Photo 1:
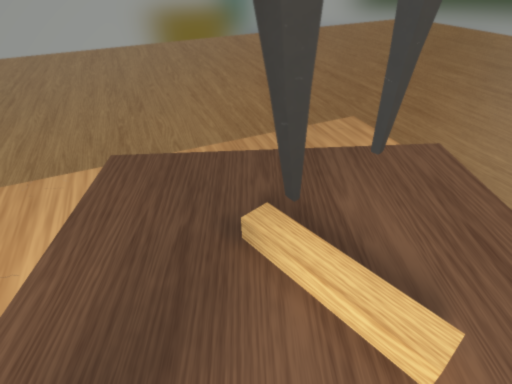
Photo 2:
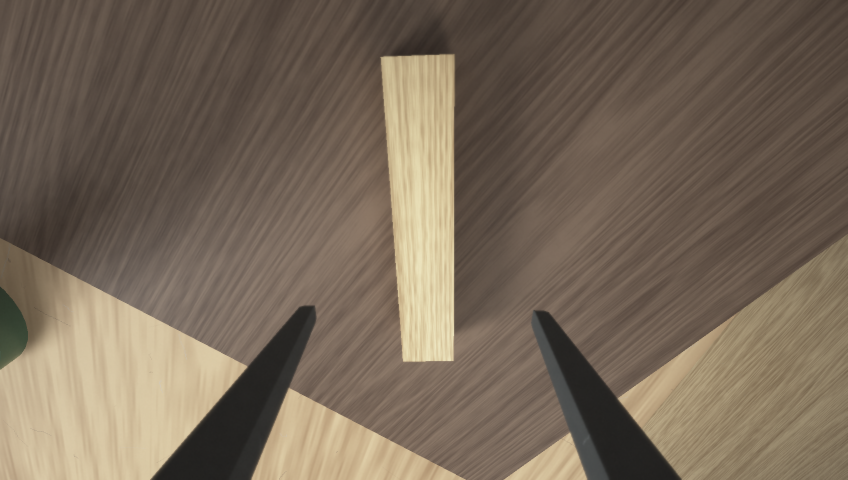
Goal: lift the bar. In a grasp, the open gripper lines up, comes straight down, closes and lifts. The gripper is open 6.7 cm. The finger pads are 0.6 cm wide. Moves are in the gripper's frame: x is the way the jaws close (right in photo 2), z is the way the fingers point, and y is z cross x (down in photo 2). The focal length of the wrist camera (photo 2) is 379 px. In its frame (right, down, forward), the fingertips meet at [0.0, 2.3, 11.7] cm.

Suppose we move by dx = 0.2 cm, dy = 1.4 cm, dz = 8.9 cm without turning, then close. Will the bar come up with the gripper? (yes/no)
yes
